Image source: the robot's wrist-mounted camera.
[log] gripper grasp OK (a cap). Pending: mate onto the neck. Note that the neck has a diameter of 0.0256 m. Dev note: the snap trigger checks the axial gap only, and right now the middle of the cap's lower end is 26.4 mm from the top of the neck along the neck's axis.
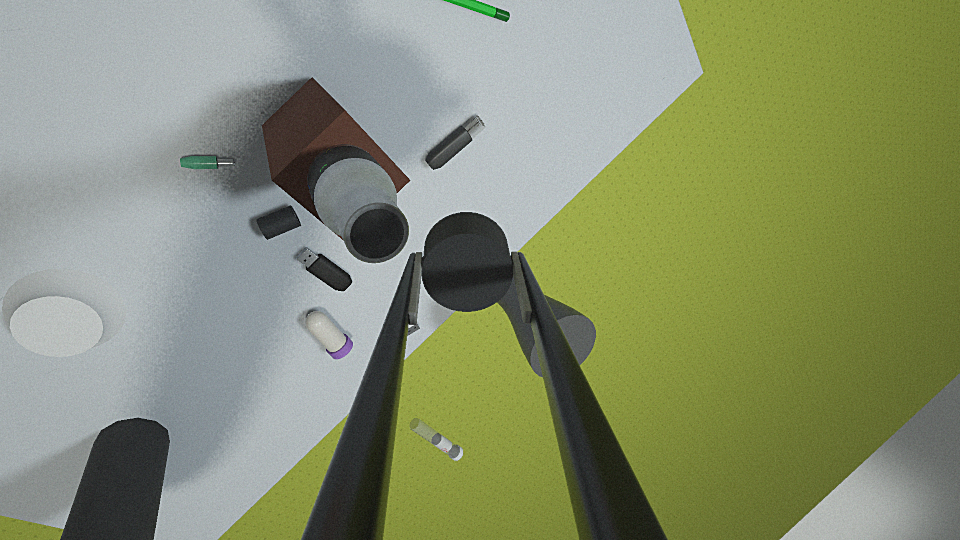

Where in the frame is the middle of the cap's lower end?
[466, 250]
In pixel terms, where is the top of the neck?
[377, 234]
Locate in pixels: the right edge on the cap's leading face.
[507, 249]
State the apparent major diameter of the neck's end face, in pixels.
64
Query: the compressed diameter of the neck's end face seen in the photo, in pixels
57
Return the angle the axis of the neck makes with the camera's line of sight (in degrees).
26
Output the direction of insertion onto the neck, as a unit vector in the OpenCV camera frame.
[-0.40, -0.45, 0.80]
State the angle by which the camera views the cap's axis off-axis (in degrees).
29
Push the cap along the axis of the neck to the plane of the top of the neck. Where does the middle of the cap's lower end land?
[441, 223]
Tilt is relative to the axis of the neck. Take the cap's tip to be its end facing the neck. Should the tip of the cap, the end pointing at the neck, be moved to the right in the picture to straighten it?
No
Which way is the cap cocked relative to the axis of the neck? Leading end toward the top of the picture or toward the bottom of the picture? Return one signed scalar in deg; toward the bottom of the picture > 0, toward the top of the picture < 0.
-2
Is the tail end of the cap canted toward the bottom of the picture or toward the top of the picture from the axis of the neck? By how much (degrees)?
2° down
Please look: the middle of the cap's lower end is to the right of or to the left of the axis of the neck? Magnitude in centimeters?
2.62 cm right
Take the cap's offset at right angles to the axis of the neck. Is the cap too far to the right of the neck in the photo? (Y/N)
Y
